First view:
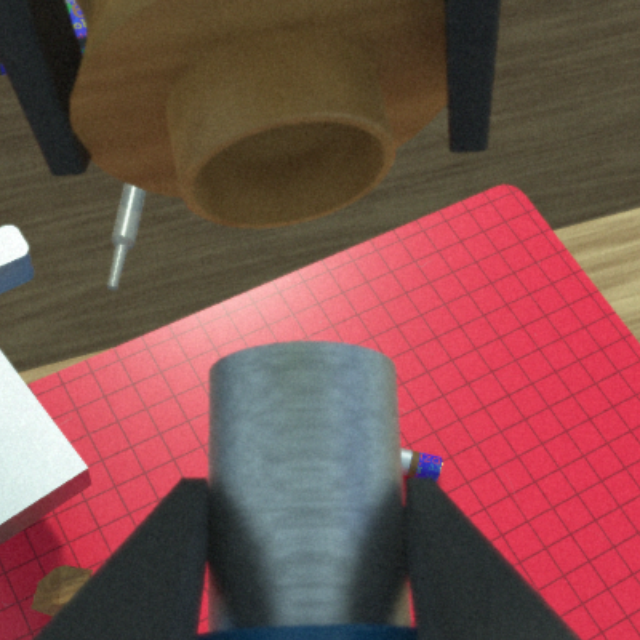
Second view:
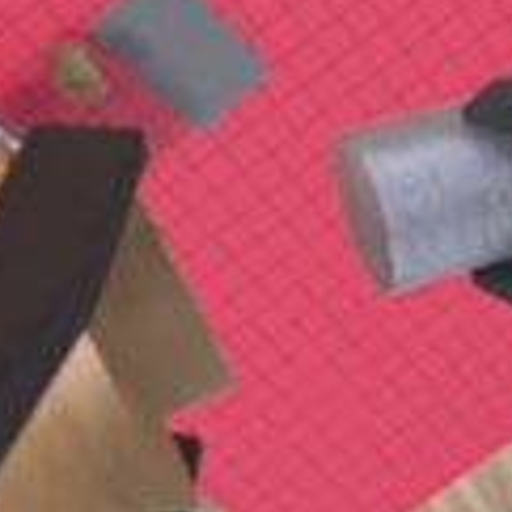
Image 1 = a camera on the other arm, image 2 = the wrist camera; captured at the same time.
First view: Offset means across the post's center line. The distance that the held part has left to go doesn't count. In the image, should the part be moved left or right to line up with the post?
Right
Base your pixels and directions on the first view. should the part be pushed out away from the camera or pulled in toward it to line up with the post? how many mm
pushed out away from the camera, 4 mm
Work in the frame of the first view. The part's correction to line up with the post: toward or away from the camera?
Away
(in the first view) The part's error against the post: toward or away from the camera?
Toward
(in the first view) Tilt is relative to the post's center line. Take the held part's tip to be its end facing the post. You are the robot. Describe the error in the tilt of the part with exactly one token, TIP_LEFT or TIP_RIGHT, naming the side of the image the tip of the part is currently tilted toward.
TIP_RIGHT
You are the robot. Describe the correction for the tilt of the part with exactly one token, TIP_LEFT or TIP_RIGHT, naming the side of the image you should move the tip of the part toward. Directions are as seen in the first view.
TIP_LEFT
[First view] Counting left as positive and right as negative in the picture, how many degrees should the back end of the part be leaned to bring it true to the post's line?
-10°
